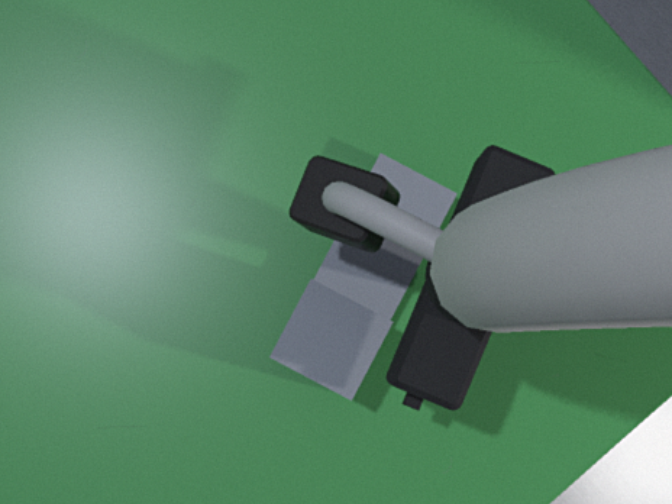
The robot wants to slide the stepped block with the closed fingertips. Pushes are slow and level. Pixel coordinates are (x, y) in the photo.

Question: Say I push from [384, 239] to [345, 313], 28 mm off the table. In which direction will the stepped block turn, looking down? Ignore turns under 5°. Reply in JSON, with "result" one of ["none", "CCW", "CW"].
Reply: {"result": "none"}
